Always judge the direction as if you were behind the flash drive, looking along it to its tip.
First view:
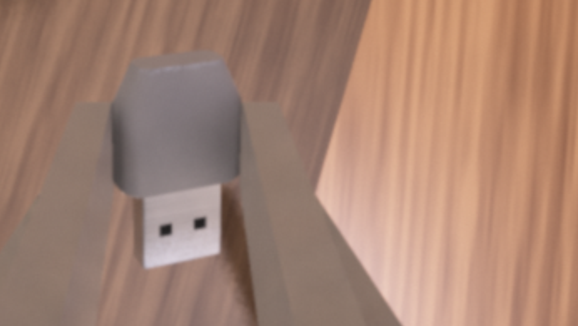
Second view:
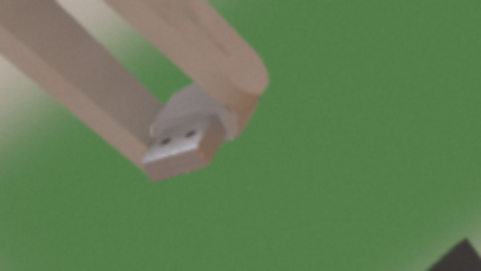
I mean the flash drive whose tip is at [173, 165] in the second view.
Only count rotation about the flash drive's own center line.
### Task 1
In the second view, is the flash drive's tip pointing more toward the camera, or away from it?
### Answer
toward
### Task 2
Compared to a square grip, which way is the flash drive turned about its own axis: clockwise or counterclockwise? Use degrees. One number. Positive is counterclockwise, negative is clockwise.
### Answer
22.6
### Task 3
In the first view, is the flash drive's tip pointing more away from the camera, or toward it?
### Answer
away
